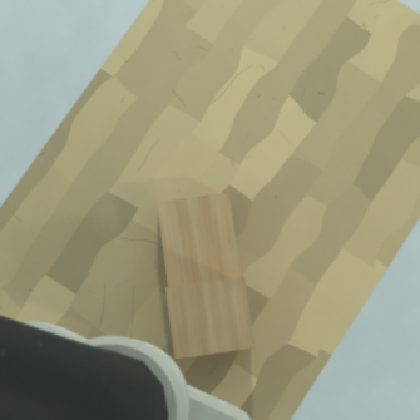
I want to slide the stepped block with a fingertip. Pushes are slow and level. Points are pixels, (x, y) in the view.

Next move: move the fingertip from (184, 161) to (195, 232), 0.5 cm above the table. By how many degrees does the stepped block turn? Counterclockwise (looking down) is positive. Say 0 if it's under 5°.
0
